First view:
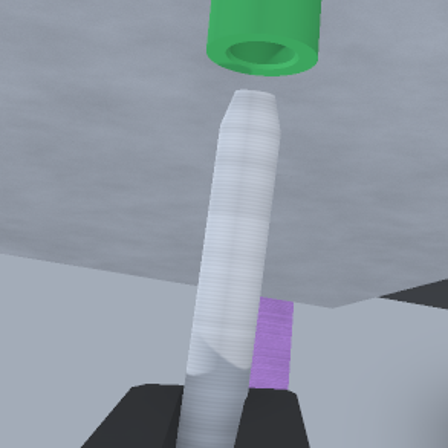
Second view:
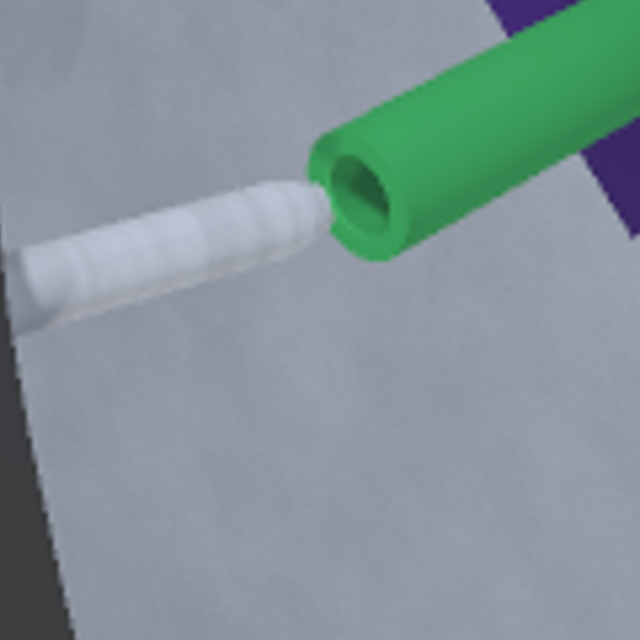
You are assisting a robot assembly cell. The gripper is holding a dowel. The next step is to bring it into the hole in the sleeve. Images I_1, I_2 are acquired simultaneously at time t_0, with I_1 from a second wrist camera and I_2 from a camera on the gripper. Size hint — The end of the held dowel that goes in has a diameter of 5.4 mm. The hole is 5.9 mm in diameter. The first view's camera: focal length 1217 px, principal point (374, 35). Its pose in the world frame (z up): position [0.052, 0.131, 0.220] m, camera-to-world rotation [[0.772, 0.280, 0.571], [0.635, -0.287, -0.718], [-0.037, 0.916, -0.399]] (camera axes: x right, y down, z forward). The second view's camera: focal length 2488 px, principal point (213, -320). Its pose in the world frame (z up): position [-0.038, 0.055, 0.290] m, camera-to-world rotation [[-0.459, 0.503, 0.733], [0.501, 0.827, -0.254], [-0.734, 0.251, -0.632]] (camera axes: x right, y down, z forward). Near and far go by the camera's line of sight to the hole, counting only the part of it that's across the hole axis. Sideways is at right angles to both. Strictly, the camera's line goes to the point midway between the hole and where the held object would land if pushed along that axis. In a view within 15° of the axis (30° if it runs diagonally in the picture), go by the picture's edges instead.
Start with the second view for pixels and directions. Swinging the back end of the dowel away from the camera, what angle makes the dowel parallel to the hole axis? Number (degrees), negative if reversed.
-4

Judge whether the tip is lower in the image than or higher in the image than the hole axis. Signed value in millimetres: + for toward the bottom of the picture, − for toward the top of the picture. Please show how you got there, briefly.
Tip at (318, 208), hole at (356, 196)
Gap along the axis ≈ 3.5 mm
Pushed straight in, it lands at (352, 189)
Its miss has a component of 8.3 px toward the top of the picture
Scale that way ≈ 14.17 px/mm
Offset = 8.3 / 14.17 = 0.6 mm
Answer: -0.6

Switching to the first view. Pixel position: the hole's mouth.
(262, 55)

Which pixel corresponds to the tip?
(255, 93)

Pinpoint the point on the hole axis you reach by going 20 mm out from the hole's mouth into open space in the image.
(244, 277)

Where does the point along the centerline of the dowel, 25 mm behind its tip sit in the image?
(216, 384)

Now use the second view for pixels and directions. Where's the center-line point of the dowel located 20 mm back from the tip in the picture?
(73, 277)

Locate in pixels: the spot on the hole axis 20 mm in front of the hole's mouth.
(148, 310)

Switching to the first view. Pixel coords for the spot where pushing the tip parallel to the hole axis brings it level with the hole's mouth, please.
(258, 57)

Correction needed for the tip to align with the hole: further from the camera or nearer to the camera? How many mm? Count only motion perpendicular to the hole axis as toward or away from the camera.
nearer, 0.5 mm

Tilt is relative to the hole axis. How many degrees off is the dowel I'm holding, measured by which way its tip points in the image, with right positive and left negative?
3°
